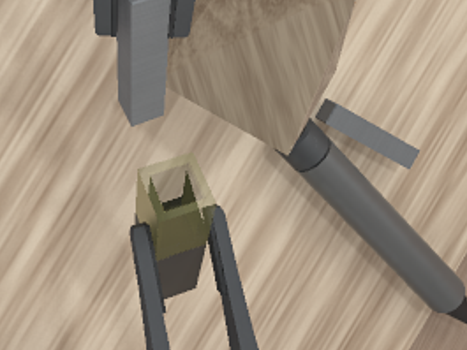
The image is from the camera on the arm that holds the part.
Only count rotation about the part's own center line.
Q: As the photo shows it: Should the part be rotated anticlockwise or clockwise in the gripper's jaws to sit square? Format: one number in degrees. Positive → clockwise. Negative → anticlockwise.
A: +24
